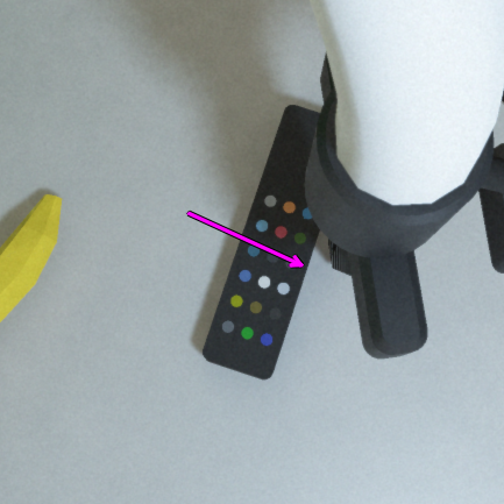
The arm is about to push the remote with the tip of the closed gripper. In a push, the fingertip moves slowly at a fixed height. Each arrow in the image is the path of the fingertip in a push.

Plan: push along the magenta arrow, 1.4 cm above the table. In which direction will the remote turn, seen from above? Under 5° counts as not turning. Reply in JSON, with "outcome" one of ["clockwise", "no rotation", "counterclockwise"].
{"outcome": "counterclockwise"}
